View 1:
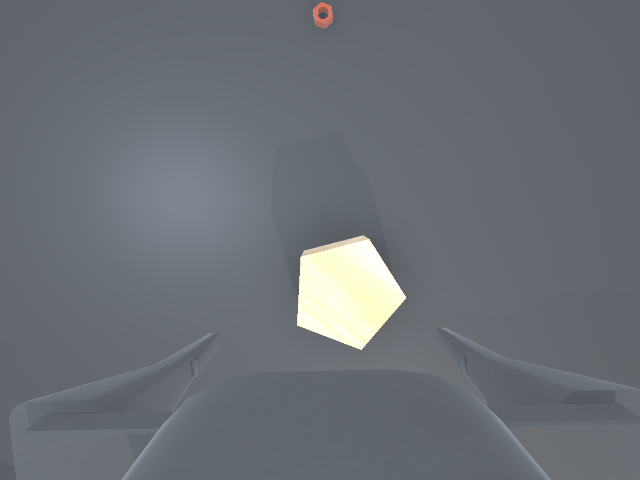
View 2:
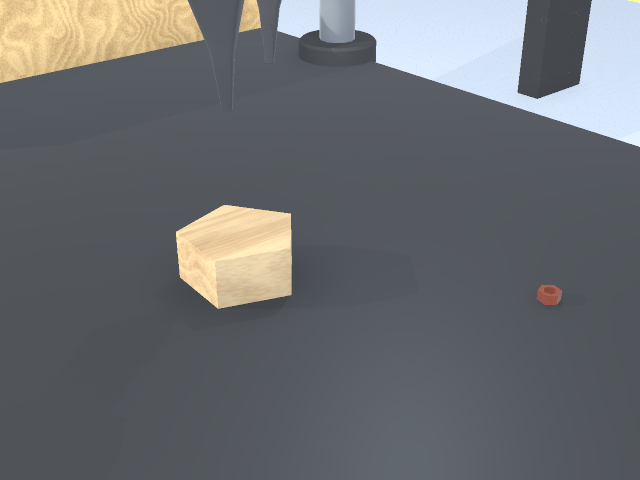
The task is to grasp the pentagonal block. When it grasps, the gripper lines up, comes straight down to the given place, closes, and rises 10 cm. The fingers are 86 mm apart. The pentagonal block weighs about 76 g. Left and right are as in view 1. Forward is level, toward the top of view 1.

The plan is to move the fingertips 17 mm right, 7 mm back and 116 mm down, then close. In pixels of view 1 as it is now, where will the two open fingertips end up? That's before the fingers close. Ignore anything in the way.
(291, 287) and (406, 284)

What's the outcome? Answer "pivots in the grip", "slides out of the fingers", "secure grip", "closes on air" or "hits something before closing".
secure grip
